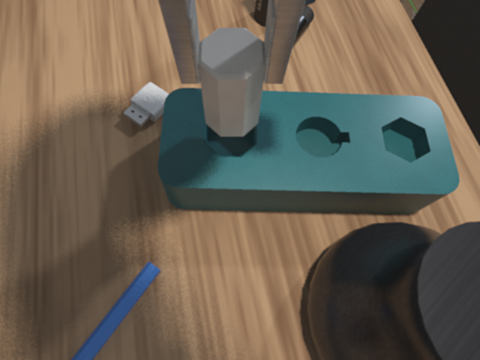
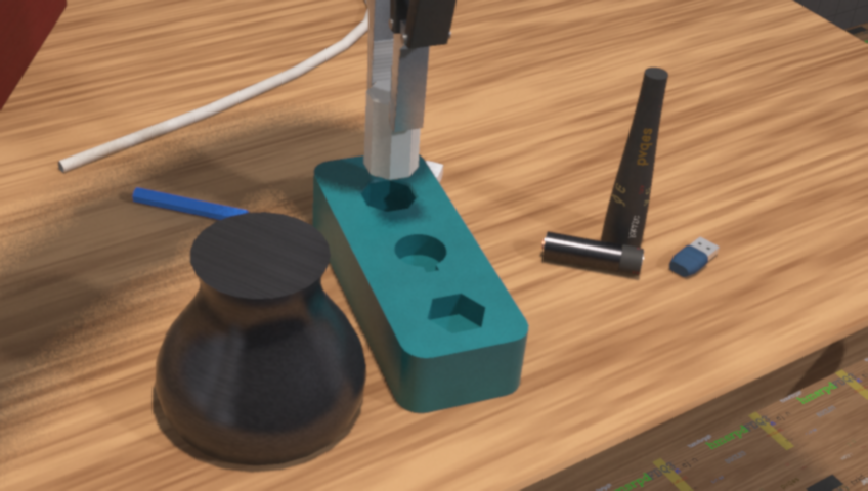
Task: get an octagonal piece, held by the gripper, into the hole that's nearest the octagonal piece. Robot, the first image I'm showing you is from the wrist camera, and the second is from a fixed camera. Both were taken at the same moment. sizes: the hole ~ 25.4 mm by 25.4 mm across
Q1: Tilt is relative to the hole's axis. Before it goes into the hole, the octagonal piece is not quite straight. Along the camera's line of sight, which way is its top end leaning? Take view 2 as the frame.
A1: Away from the camera

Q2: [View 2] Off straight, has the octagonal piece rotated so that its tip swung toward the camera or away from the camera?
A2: Toward the camera

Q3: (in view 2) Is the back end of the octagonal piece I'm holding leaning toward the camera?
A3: No.
